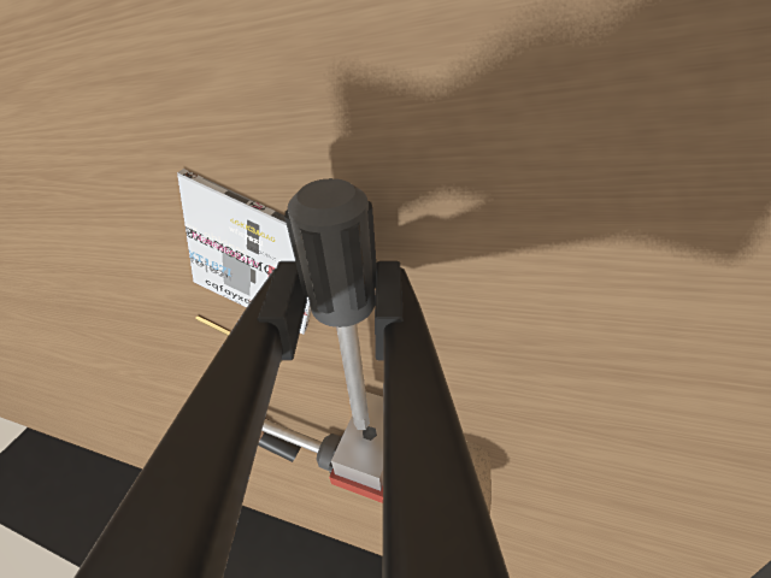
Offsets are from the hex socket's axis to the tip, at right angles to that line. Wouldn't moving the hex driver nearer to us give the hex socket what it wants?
Yes

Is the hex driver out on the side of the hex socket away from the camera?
Yes

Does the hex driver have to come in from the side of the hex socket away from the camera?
Yes

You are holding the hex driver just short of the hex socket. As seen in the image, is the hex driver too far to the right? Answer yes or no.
No

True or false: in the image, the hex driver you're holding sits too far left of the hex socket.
True

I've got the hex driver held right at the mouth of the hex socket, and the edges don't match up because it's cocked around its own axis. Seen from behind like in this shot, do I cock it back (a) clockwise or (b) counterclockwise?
a

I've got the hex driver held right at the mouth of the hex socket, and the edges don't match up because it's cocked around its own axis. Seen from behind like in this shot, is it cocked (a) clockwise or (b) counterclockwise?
b

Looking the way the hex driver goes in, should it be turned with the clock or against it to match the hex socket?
With it
